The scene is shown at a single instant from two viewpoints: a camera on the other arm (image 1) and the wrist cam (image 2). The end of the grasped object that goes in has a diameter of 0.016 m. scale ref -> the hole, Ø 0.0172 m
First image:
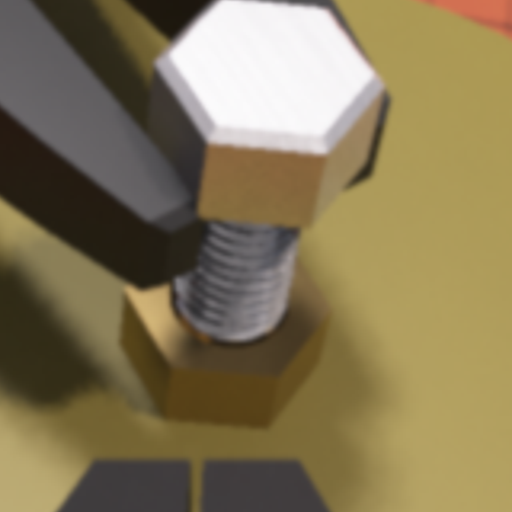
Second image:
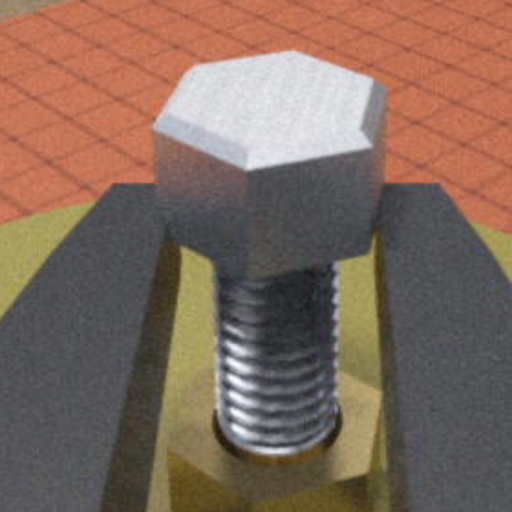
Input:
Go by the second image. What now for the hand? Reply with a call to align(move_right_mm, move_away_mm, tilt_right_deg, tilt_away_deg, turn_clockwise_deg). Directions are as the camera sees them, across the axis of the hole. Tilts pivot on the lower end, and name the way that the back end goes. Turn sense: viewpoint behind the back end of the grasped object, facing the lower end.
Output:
align(0.0, -0.3, 0, 0, 0)
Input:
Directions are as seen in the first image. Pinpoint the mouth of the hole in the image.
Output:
(229, 298)
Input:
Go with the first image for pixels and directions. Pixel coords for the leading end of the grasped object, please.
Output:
(230, 299)
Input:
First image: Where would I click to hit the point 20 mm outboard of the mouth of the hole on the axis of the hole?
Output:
(244, 207)
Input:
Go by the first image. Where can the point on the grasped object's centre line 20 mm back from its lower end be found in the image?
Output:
(246, 208)
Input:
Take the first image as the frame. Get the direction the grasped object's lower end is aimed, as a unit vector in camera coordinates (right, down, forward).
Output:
[-0.12, 0.63, 0.77]
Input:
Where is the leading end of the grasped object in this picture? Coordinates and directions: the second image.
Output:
(277, 416)
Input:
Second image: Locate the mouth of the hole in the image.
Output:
(277, 419)
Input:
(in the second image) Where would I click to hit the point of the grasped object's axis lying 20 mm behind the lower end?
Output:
(275, 291)
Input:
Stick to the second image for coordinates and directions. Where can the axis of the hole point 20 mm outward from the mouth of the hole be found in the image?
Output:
(275, 293)
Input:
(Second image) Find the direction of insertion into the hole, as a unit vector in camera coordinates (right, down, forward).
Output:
[0.00, 0.91, 0.42]
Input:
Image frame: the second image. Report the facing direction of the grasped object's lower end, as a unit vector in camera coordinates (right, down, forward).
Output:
[0.00, 0.91, 0.42]
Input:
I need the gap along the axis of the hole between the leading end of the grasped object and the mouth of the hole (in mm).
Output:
0
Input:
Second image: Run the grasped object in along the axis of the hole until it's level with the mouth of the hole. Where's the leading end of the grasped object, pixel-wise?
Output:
(277, 417)
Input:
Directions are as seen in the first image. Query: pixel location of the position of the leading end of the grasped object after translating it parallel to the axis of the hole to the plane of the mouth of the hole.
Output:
(230, 300)
